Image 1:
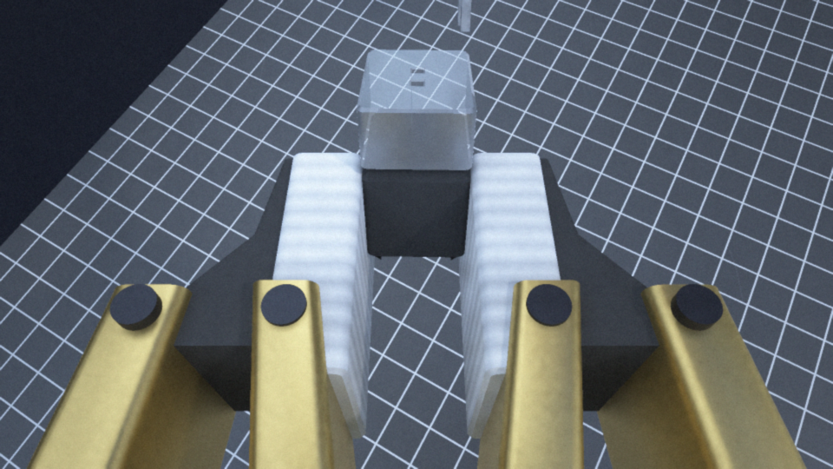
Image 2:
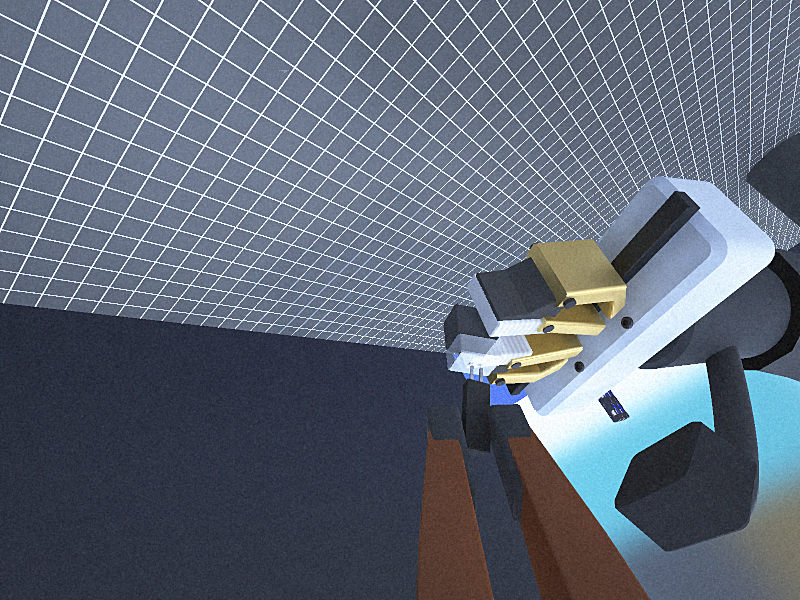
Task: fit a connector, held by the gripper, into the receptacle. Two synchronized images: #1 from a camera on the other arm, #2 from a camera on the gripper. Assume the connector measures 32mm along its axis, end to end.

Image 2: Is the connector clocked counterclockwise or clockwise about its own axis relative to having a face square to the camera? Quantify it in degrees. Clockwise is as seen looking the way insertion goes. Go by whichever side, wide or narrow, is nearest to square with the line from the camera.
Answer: Hard to tell from this view: probably between 52 degrees clockwise and 16 degrees clockwise. A closer look or another angle would help.
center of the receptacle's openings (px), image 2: (475, 364)
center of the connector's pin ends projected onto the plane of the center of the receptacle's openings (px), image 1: (460, 67)
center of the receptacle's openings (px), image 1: (417, 76)
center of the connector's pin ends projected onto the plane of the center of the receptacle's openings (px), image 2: (474, 355)
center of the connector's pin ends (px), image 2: (476, 367)
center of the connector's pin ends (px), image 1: (463, 27)
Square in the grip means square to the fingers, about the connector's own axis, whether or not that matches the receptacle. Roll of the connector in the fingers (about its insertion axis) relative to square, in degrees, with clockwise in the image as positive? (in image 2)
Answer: 17°
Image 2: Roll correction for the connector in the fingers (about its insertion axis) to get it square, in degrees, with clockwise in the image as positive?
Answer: -17°
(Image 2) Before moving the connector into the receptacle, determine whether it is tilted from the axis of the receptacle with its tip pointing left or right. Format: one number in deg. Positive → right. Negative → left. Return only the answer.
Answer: 8
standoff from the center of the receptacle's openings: 5 mm
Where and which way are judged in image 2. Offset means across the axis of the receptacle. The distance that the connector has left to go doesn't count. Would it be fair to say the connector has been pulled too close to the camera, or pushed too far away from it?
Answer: pulled
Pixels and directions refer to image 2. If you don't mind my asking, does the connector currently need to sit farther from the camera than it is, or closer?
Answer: farther
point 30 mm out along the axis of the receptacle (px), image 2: (486, 441)
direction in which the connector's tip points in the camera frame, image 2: [0.13, -0.72, 0.68]
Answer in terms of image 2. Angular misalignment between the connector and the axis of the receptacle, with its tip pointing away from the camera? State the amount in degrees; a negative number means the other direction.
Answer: 4
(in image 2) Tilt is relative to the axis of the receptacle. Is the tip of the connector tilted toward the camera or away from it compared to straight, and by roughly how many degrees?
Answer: Away from the camera, 4°
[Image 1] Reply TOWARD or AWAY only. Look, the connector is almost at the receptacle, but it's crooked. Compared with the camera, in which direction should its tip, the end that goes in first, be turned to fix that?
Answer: AWAY
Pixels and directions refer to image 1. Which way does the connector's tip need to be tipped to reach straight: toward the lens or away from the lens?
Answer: Away from the lens, by 9°.
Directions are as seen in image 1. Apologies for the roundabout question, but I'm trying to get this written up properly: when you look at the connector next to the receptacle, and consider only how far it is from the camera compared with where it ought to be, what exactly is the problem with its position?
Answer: It's too far from the camera
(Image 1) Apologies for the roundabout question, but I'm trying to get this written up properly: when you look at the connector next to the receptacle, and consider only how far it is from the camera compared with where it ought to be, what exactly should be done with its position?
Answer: Move it closer to the camera
